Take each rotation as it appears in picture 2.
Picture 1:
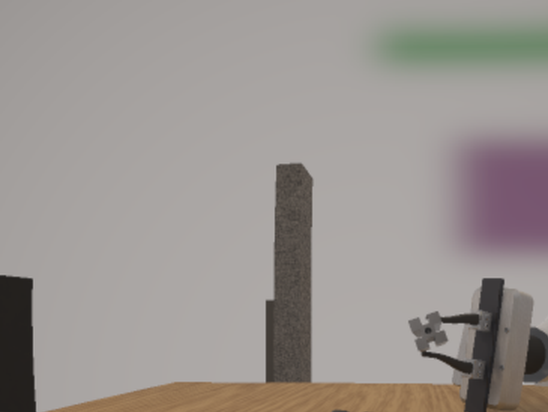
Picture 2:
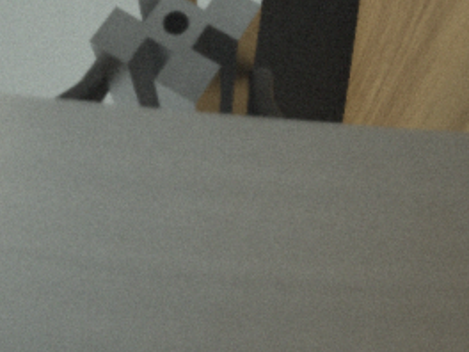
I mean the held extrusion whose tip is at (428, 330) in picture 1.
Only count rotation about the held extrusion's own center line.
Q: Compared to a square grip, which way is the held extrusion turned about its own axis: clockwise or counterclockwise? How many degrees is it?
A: Clockwise, 26.7°
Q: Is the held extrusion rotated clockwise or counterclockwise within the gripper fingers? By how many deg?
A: Clockwise, 26.7°
